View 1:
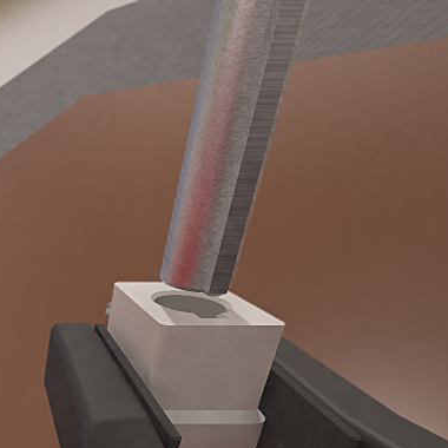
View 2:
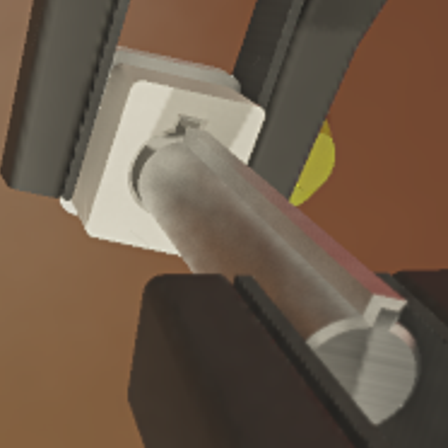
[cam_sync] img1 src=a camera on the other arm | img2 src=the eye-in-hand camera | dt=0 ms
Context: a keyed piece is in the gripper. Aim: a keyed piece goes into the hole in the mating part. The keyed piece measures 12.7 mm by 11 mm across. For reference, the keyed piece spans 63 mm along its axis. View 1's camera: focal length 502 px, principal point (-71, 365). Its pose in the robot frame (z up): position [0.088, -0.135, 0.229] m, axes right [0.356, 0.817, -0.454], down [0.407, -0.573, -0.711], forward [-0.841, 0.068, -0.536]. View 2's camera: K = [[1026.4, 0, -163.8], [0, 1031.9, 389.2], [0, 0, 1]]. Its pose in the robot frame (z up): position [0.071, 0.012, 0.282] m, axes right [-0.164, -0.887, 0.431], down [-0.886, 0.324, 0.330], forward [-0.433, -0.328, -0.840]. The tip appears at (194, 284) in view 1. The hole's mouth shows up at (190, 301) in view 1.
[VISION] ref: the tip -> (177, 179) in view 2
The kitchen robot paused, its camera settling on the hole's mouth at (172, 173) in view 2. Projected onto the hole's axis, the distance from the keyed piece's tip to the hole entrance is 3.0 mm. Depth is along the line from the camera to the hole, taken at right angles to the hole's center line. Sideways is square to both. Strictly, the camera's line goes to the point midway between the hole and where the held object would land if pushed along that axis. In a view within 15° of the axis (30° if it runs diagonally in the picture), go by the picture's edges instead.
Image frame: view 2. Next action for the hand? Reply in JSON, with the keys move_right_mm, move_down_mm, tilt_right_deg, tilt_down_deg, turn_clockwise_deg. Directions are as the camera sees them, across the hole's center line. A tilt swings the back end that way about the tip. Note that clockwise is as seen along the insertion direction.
{"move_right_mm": 0.0, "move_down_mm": -0.1, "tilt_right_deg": 0, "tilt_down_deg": 0, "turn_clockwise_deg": 0}
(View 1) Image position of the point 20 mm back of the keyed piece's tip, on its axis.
(225, 154)
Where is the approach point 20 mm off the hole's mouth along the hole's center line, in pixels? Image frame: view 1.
(220, 175)
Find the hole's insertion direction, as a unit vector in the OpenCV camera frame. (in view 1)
[0.00, 0.90, 0.44]
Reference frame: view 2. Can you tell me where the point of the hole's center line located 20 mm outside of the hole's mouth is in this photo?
(211, 215)
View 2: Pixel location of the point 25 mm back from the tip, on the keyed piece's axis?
(228, 237)
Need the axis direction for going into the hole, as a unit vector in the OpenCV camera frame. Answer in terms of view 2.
[0.05, -0.45, 0.89]
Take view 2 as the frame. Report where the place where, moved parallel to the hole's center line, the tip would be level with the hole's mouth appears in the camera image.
(172, 174)
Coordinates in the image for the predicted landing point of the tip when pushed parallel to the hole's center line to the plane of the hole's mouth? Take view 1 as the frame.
(190, 301)
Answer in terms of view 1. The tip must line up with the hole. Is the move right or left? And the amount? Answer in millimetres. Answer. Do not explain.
0 mm
